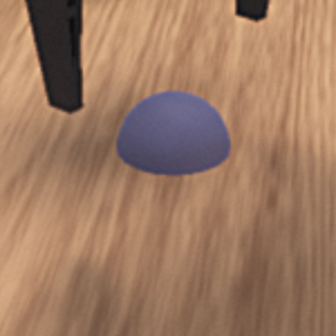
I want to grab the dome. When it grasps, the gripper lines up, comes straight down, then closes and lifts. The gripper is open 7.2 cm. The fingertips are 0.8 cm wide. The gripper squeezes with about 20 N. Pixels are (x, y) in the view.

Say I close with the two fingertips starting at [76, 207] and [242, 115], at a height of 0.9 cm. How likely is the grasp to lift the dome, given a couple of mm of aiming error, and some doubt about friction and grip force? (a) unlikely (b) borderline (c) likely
a
